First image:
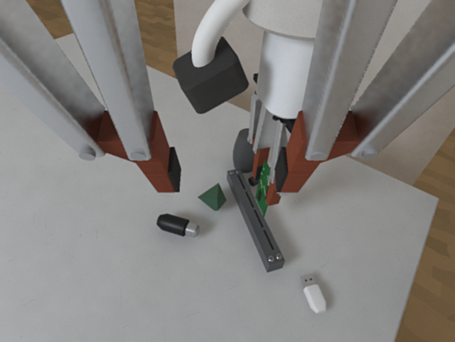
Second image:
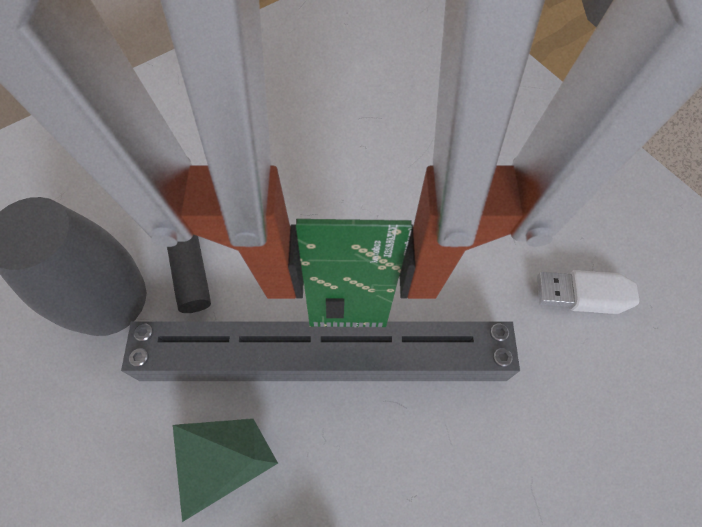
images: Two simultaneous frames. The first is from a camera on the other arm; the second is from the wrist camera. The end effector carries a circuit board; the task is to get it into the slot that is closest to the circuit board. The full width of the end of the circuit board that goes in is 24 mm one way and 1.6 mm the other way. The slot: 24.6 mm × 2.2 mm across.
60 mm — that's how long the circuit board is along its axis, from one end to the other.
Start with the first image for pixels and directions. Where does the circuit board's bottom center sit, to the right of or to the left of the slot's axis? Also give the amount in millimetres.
Left, 1.3 mm
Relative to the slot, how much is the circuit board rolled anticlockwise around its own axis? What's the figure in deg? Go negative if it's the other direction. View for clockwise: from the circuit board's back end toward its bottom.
0
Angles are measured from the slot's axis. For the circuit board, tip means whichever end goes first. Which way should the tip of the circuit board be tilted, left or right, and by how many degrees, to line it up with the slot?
Right, 3 degrees
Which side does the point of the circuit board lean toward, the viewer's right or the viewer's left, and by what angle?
The viewer's left, 3°
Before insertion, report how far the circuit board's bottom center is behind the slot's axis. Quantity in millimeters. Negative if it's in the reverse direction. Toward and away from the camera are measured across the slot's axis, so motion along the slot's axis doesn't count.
2.4
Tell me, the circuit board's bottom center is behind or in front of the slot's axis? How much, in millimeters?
Behind, 2.4 mm
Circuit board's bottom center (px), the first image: (259, 207)
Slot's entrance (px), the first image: (258, 218)
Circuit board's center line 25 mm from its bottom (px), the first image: (263, 193)
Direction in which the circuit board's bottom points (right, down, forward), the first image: [-0.09, 0.68, 0.73]
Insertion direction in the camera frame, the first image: [-0.05, 0.69, 0.72]
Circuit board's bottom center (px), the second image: (347, 324)
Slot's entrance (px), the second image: (356, 339)
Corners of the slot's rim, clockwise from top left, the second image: (320, 336), (392, 336), (392, 342), (320, 342)
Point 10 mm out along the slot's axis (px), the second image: (356, 330)
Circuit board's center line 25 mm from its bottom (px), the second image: (349, 292)
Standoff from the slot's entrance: 15.4 mm
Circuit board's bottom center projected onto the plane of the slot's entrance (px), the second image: (348, 339)
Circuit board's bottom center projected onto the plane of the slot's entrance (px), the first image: (257, 216)
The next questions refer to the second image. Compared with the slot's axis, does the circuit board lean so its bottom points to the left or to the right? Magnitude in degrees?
Left, 2 deg
